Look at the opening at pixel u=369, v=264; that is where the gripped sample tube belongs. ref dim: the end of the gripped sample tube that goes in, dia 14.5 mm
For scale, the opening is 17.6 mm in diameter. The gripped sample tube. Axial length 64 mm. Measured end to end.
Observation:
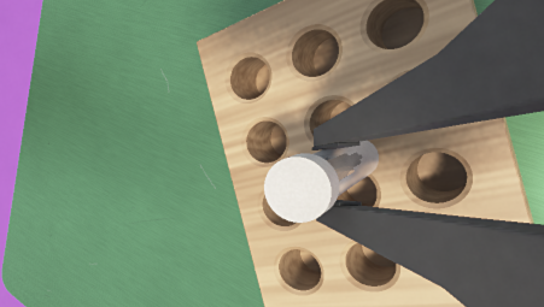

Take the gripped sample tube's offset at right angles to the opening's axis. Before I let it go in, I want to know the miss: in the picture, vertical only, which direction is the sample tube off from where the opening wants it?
Up
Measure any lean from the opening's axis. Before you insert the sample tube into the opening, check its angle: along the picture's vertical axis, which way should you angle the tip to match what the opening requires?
Down
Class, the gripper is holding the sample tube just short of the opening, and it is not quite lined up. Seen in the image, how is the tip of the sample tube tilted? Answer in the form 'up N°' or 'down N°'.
up 2.0°
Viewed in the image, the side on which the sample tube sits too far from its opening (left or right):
Left
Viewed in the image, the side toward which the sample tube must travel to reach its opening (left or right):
Right
